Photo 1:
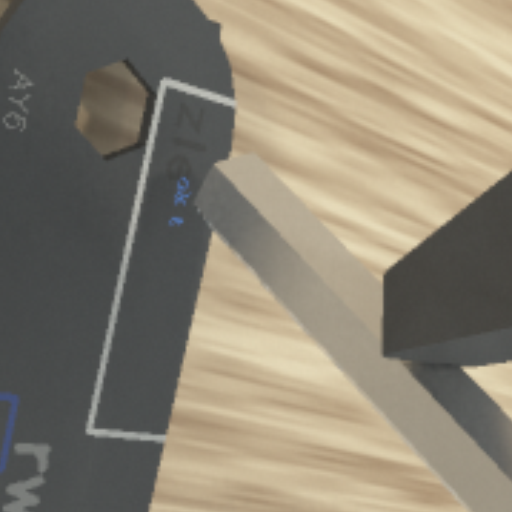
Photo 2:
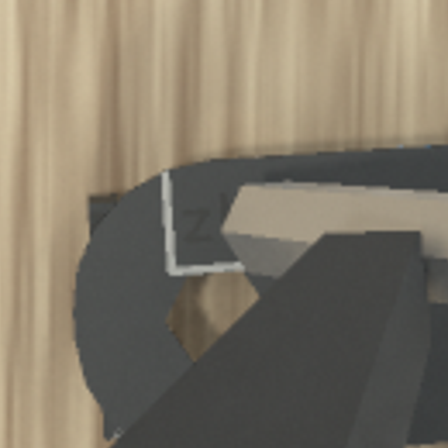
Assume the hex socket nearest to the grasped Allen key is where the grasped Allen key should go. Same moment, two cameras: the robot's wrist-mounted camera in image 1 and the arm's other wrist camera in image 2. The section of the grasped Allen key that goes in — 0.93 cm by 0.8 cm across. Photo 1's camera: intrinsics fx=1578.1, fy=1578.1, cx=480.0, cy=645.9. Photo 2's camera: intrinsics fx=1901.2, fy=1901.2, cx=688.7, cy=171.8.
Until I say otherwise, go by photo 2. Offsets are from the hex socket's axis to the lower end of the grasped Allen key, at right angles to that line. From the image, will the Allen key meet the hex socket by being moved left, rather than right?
Yes

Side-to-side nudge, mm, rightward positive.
-3.9 mm

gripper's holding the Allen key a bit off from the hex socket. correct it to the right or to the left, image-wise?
to the left

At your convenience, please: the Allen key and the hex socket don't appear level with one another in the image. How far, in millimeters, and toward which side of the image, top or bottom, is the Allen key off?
Toward the top, 9.5 mm

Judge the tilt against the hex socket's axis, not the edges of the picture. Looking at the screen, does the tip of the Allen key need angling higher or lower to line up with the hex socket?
Higher

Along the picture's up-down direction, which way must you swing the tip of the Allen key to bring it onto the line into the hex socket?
Upward

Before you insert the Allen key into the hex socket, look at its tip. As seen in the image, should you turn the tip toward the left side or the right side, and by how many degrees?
The right side, 21 degrees
